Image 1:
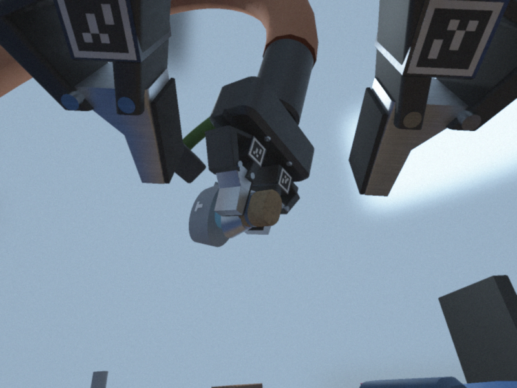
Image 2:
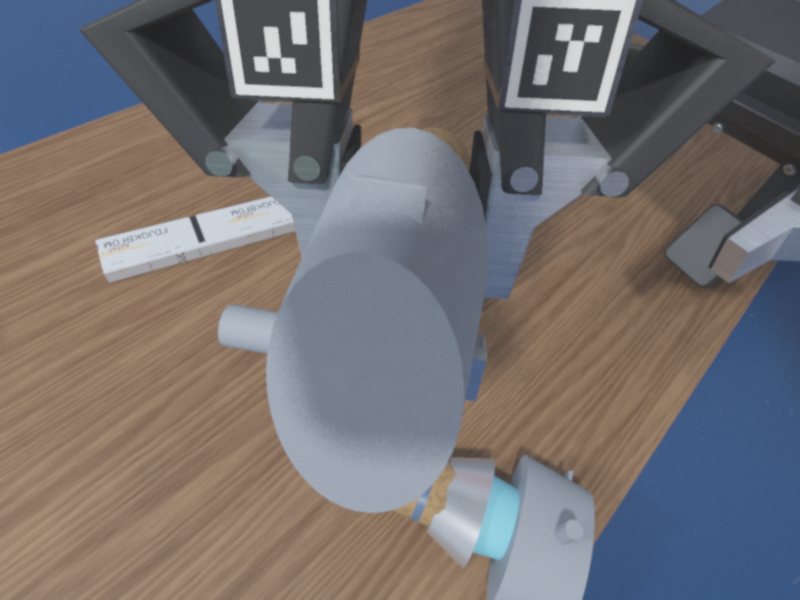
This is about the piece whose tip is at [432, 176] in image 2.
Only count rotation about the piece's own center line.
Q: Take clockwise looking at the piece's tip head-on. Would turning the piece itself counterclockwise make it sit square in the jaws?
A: No
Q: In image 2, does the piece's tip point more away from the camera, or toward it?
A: Away
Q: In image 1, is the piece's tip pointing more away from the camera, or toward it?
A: Toward
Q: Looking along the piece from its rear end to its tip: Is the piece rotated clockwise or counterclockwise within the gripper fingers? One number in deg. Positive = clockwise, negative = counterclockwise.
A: 2.7
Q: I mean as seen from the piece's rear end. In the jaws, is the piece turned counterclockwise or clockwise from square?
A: Clockwise
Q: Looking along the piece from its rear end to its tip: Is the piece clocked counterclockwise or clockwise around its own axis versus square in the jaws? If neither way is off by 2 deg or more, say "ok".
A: Clockwise
